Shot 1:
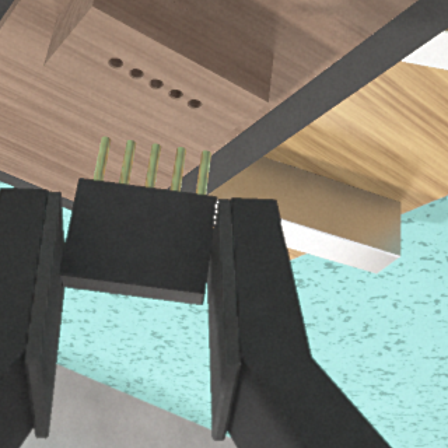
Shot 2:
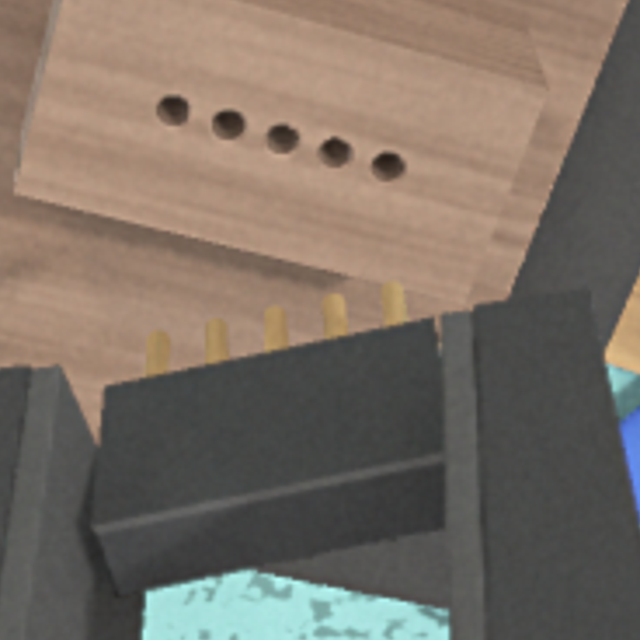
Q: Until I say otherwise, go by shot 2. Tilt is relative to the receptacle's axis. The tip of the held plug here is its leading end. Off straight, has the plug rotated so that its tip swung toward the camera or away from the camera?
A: Away from the camera
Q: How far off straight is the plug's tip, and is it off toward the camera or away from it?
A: 2°, away from the camera
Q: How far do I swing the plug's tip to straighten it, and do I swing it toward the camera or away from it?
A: 2°, toward the camera
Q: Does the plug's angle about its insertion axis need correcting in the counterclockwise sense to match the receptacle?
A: No.
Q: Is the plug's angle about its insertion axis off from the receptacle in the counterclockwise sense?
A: Yes.
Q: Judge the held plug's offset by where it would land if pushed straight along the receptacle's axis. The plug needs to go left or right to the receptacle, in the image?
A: Right
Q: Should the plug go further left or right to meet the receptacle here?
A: right
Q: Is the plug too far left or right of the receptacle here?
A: left
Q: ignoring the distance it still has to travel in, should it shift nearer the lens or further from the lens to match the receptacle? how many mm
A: nearer the lens, 4 mm
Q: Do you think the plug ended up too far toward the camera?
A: No
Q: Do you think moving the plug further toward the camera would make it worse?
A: No
